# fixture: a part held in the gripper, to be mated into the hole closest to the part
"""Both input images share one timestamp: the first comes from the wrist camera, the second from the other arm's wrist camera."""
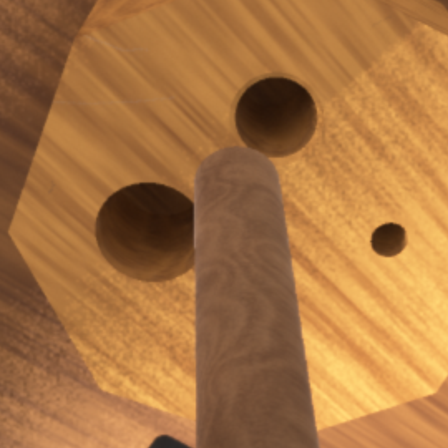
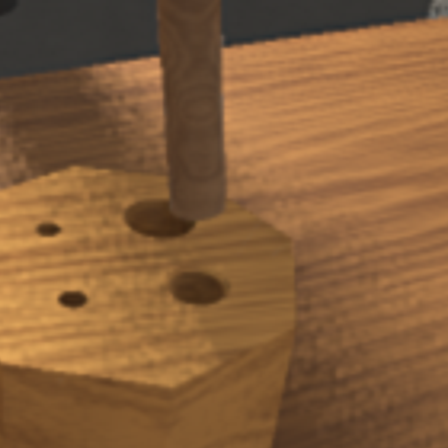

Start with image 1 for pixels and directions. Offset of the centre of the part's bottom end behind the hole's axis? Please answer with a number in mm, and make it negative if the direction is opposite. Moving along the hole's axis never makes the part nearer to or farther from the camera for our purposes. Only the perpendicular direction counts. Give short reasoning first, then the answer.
Image 1: leading end at [237, 185], hole at [276, 120]
Image 2: leading end at [198, 206], hole at [196, 284]
Let g be the gap along the axis, d the offset away from image 1's camera, and s the offset to the right in image 1
s ≈ -9.7 mm
In image 1 it looks 12.4 mm out along the axis: 0.32 g + 0.95 d + 0.07 s = 12.4
In image 2 it looks 25.7 mm out along the axis: 0.81 g + 0.17 d - 0.56 s = 25.7
Solving: g = 23.8 mm, d = 5.7 mm
So: 5.7

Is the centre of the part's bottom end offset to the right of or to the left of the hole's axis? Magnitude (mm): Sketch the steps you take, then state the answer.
Leading end at [237, 185], hole at [276, 120]
Gap along the axis ≈ 23.8 mm
Pushed straight in, it lands at [236, 146]
Its miss has a component of 41.4 px to the left
Scale that way ≈ 4.25 px/mm
Offset = 41.4 / 4.25 = 9.7 mm
So: Left, 9.7 mm

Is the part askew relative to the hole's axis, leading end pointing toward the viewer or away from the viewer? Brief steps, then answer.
Leading end at [237, 185]
50 mm back along its center line: [248, 332]
If it were straight, that would be at [237, 299]
The difference has a component of 35.6 px away from the viewer
At about 5.07 px/mm, that's 35.6 / 5.07 = 7.0 mm
Its back end leans asin(7.0 / 50) = 8° that way, so its leading end points toward the viewer
So: Toward

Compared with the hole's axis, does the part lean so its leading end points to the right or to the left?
Left

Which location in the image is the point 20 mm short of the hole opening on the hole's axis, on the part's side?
[280, 150]

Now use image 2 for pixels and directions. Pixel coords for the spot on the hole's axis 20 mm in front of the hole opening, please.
[203, 235]

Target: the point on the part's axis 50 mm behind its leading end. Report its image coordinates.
[191, 61]

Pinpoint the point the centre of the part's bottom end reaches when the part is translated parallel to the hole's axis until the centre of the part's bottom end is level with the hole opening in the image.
[190, 265]
